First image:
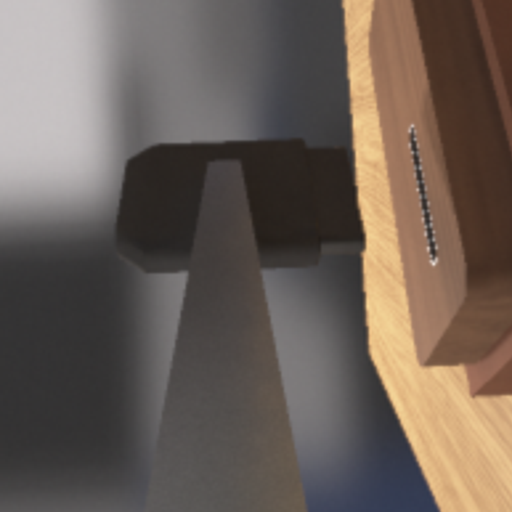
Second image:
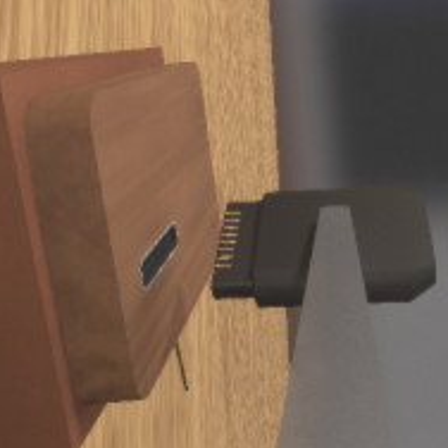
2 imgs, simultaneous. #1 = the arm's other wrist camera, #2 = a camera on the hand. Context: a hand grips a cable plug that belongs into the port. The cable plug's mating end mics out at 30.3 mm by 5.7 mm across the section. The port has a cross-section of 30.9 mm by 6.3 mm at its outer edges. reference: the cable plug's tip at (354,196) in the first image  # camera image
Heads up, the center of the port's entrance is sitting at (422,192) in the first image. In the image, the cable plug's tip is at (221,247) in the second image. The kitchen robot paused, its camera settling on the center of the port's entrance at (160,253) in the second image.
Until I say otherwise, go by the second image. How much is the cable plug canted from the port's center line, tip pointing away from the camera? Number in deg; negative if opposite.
-1.0

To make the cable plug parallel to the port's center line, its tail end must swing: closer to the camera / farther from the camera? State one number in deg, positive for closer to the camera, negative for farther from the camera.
1.0

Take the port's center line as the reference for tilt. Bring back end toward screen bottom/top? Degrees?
Toward screen top, 2.9°

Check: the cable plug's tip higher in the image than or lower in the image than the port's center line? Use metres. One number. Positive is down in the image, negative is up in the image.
0.0000

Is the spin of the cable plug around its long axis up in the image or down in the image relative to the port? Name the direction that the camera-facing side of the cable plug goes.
down
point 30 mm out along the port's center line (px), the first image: (284,200)
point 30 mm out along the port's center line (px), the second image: (283,241)
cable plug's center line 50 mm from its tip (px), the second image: (426,239)
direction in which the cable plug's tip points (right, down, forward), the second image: [-1.00, 0.04, -0.01]
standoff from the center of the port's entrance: 0.0147 m
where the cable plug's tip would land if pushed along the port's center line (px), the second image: (160,253)
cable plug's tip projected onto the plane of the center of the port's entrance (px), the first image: (422,192)

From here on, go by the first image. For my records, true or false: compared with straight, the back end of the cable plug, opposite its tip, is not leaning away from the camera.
True

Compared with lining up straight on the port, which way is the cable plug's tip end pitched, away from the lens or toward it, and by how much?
Away from the lens, 2.8°
